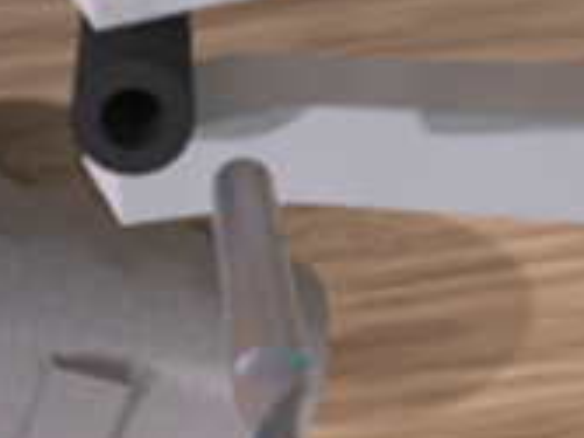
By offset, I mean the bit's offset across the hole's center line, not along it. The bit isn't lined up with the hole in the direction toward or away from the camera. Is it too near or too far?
Too far
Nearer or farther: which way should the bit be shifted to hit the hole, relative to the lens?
Nearer
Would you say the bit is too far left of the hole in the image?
No
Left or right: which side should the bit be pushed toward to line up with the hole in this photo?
left
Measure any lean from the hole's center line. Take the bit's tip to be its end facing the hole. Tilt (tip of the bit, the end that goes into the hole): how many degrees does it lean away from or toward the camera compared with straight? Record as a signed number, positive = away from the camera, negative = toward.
4°
